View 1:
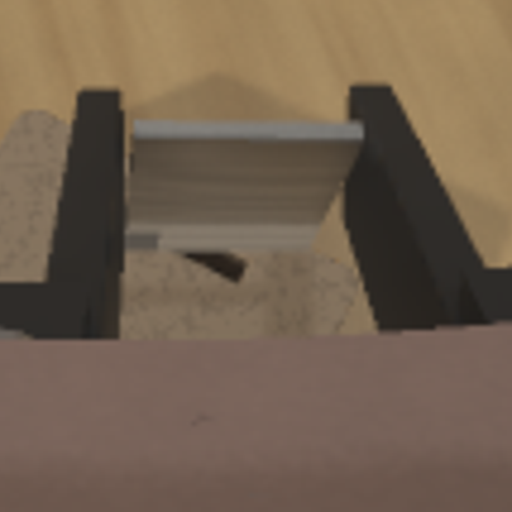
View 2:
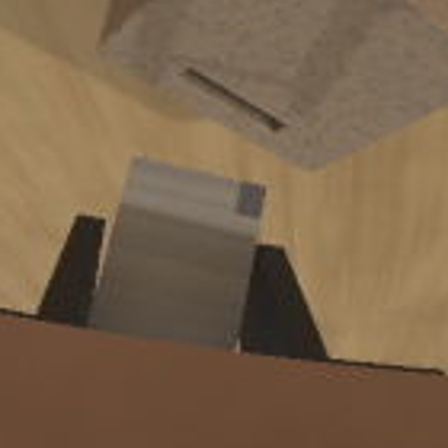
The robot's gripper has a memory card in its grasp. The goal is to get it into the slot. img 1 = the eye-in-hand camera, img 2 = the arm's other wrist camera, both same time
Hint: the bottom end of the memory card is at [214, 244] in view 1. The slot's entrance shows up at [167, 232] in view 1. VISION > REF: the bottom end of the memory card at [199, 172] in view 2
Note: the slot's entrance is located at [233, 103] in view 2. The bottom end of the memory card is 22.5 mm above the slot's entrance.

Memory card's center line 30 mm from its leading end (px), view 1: [248, 138]
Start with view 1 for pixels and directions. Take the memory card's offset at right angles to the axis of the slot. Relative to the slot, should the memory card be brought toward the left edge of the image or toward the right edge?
It should be brought toward the left edge.
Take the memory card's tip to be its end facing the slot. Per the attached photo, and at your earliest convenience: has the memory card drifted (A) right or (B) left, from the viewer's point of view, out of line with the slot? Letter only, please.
A
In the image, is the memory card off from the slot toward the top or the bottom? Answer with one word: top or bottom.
bottom
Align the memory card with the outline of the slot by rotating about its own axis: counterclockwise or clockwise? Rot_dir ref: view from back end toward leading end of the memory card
Clockwise
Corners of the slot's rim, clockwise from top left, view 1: [99, 183], [249, 261], [238, 282], [87, 203]
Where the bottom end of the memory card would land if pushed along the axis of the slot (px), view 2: [213, 74]
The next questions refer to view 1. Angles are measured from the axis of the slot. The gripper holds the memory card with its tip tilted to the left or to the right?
The tip is tilted to the left.
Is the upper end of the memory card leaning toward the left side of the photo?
No
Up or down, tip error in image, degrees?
Down 7°
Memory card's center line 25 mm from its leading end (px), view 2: [168, 308]
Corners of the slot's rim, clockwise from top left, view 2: [177, 77], [188, 69], [285, 127], [273, 133]
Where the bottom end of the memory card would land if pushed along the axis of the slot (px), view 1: [204, 283]
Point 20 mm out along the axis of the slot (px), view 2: [222, 188]
